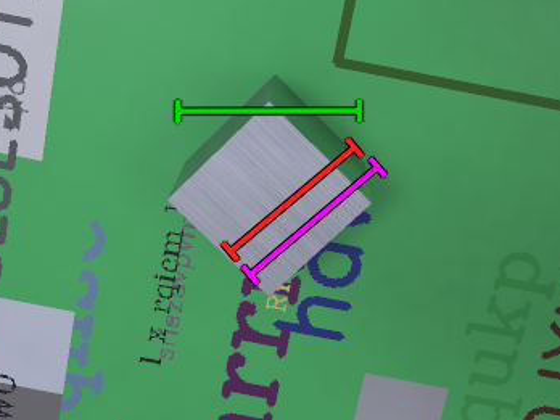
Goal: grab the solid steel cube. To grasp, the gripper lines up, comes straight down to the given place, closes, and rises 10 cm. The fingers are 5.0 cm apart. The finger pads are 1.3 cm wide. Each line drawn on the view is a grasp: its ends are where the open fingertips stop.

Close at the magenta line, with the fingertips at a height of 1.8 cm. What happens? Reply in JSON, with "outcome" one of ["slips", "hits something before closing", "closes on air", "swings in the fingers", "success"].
{"outcome": "success"}
